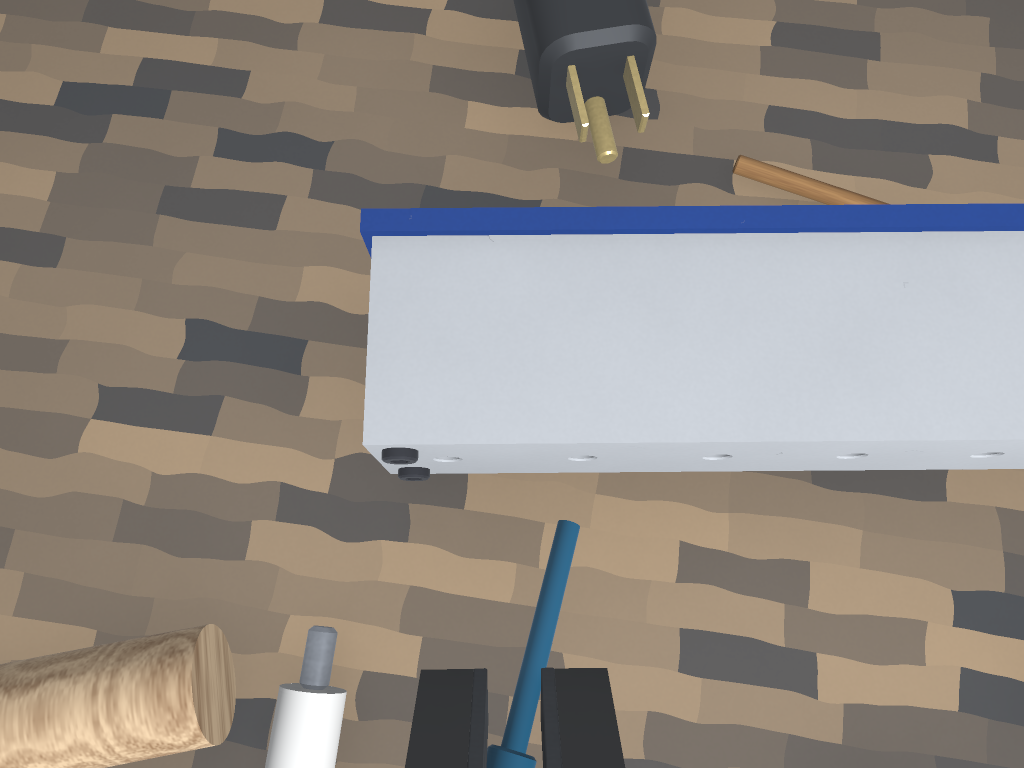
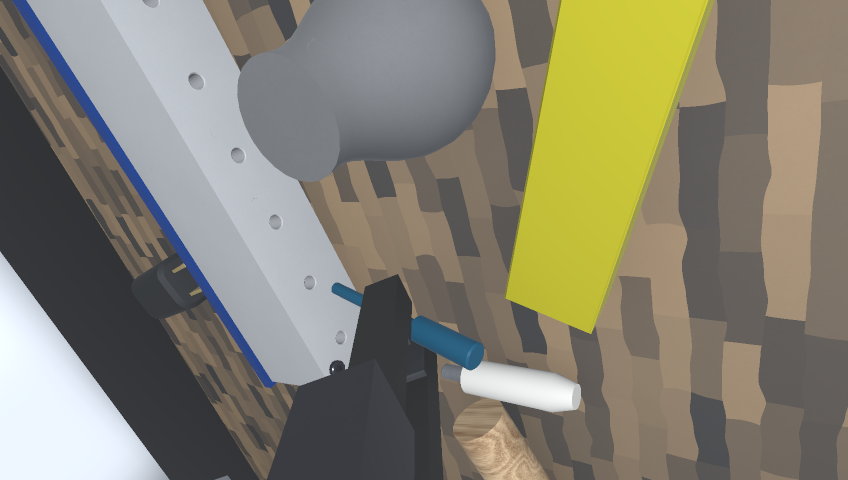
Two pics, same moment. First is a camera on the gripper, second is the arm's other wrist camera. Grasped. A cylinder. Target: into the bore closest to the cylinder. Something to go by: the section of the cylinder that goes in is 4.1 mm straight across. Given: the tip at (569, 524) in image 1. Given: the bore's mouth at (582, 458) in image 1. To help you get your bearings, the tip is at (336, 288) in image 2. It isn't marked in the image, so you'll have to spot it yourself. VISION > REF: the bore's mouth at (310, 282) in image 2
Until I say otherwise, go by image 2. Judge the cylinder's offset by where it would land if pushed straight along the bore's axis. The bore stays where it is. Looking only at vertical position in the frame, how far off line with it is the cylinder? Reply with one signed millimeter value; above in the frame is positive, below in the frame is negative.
-2.4 mm
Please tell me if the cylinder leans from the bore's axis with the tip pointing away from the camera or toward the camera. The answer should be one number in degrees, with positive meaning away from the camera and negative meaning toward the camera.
0.9
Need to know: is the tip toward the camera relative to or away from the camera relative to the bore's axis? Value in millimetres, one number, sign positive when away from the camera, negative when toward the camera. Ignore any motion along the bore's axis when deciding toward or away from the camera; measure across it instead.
1.5
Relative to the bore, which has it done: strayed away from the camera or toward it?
away
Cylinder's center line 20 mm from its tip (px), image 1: (541, 634)
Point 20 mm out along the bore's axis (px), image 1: (586, 569)
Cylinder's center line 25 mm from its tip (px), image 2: (385, 312)
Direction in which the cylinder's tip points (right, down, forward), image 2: [-0.72, -0.26, 0.65]
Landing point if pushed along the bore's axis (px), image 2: (314, 289)
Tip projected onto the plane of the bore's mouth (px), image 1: (567, 458)
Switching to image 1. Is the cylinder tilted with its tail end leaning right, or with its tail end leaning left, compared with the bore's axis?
Left
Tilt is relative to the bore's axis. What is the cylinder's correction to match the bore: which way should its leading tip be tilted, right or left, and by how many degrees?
Left, 14.8 degrees
